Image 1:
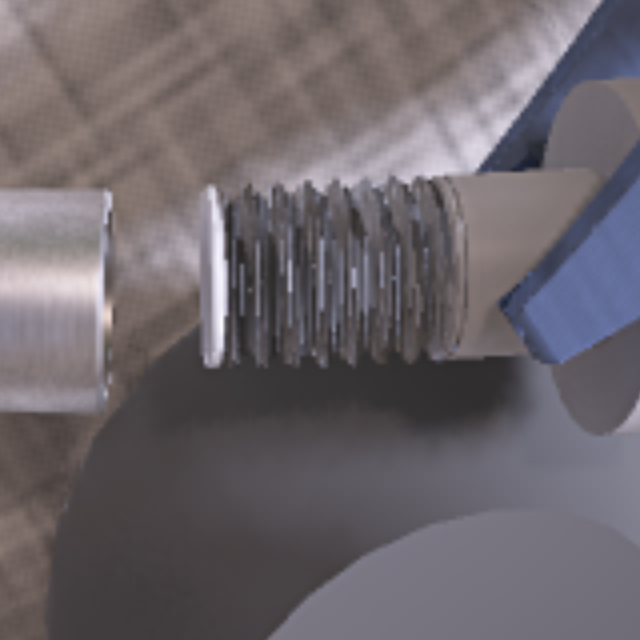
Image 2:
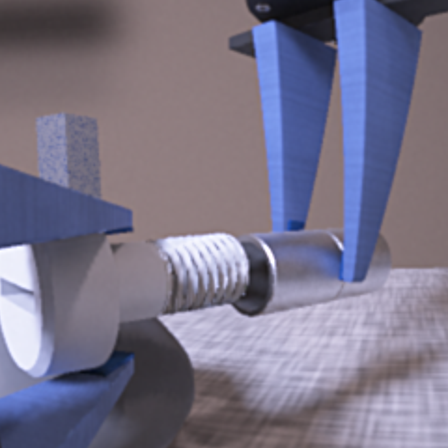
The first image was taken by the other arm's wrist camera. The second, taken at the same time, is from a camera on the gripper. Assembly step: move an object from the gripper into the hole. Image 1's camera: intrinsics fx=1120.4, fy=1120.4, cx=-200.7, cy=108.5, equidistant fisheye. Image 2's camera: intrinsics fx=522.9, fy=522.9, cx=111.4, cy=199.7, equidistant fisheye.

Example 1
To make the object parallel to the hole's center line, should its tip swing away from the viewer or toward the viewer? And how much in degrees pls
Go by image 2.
Toward, 1°
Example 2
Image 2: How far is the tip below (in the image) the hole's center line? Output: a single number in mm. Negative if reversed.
-2.7
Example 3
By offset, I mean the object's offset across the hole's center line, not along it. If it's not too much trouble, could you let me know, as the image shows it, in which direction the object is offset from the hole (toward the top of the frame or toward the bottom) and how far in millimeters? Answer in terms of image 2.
Toward the top of the frame, 2.7 mm
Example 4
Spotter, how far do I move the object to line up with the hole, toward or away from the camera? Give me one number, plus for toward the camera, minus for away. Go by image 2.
-4.1 mm
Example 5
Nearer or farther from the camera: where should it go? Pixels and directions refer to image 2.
farther
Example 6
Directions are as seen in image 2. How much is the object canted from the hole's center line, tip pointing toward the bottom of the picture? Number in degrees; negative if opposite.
-2
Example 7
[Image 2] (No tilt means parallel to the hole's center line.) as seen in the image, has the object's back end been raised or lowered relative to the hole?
it's been lowered.
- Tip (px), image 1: (204, 277)
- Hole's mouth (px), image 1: (108, 302)
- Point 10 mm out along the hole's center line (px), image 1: (199, 302)
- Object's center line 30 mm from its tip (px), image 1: (475, 265)
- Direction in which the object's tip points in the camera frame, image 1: [-0.95, 0.04, 0.30]
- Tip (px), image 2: (226, 268)
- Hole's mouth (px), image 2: (246, 276)
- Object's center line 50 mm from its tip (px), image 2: (57, 289)
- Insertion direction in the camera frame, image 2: [0.90, -0.01, 0.44]
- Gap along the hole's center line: 10.4 mm
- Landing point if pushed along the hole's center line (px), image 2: (254, 265)
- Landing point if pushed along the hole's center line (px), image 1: (107, 276)
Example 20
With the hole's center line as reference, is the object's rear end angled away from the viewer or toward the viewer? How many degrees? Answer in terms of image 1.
Away, 1°
